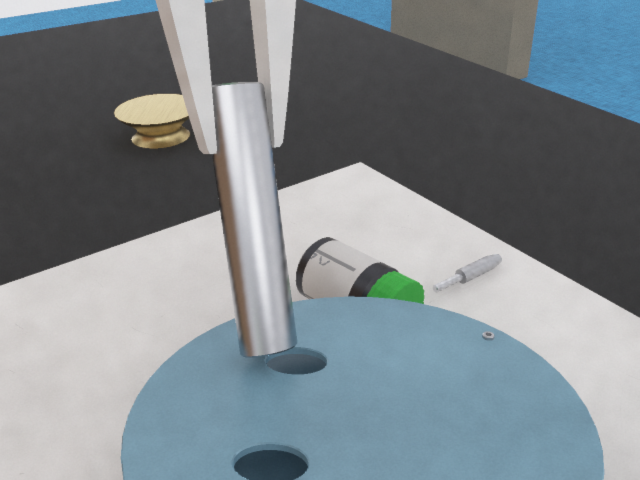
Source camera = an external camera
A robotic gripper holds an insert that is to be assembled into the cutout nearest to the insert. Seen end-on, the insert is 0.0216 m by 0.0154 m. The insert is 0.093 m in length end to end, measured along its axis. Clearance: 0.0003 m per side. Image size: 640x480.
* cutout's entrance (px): x=296, y=360
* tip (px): x=269, y=349
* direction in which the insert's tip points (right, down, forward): [0.12, 0.99, 0.10]
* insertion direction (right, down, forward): [0.01, 0.91, 0.42]
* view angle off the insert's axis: 75°
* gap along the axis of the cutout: 4.7 mm
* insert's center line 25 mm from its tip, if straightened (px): x=266, y=288
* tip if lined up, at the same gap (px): x=296, y=349
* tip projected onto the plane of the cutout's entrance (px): x=269, y=360

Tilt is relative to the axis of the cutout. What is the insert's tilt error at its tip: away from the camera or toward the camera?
The tip is off by 19° toward the camera.

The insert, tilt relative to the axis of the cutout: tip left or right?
right

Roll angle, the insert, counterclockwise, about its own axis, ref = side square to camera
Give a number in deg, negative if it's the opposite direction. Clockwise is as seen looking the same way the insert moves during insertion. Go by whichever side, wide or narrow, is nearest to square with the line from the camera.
24

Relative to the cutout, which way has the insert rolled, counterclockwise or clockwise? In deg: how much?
39° counterclockwise
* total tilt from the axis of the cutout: 20°
